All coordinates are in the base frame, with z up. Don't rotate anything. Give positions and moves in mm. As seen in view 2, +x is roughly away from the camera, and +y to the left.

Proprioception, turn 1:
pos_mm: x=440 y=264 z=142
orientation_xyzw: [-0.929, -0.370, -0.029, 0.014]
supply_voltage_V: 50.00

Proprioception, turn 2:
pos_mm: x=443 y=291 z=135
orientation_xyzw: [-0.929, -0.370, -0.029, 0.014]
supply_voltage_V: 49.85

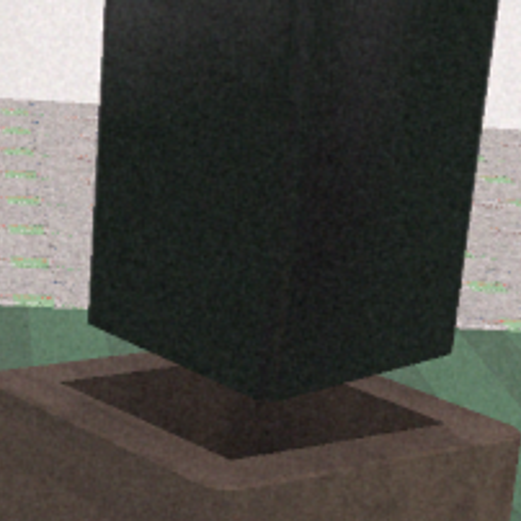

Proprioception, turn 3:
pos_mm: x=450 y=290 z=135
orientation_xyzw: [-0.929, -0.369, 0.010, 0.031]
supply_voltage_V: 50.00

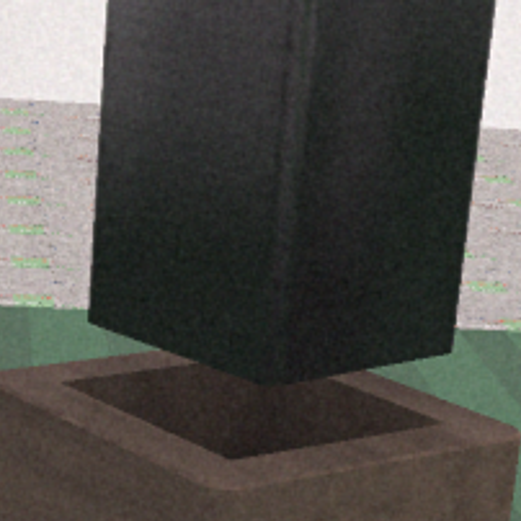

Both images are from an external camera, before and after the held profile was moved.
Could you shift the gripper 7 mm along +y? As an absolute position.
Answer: x=450 y=297 z=135

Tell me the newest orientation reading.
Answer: [-0.929, -0.369, 0.010, 0.031]
